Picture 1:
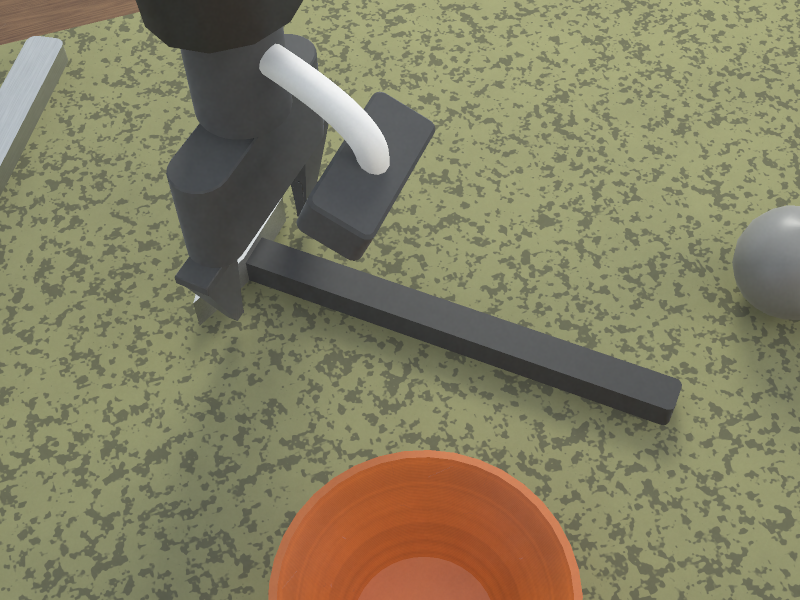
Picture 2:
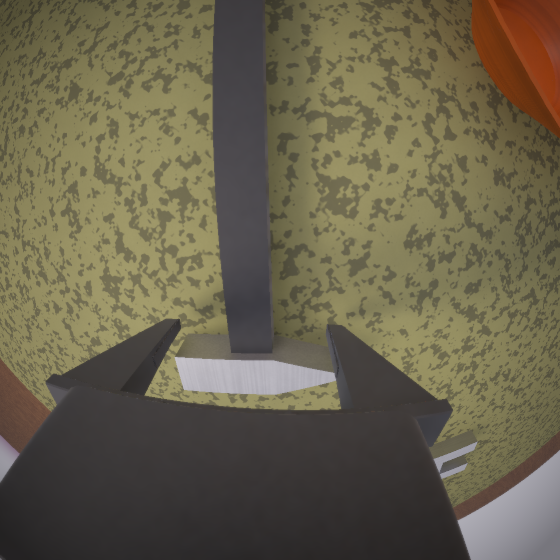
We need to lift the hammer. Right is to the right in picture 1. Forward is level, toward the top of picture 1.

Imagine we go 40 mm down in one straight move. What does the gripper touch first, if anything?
The table
